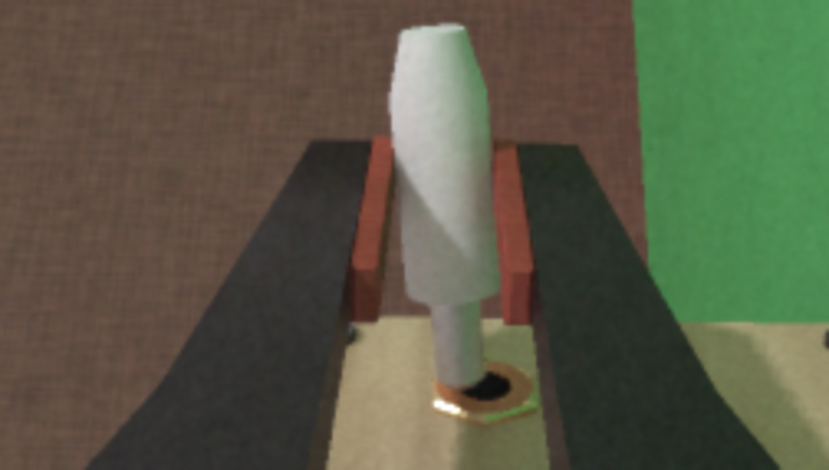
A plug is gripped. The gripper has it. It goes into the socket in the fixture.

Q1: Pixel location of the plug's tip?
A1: (461, 381)
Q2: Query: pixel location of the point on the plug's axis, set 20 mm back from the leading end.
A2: (447, 208)
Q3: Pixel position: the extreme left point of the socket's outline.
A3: (456, 385)
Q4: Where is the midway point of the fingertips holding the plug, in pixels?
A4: (444, 161)
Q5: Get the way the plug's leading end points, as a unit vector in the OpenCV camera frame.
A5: [0.07, 0.98, 0.17]
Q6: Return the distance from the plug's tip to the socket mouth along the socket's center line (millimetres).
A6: 2 mm
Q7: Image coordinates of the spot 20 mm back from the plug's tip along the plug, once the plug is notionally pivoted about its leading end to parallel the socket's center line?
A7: (465, 216)
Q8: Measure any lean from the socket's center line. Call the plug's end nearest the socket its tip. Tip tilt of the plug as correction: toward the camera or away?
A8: As correction, the tip should be tilted 7° away from the camera.
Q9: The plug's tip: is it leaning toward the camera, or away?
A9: toward
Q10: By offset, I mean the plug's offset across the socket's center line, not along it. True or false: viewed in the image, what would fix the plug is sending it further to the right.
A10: True
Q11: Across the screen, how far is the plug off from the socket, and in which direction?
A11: 3 mm to the left
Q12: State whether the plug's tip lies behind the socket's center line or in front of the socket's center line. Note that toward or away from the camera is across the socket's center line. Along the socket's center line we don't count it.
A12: In front
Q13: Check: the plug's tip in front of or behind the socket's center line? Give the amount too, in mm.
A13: In front, 2 mm
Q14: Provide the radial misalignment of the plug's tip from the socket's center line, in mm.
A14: 3 mm
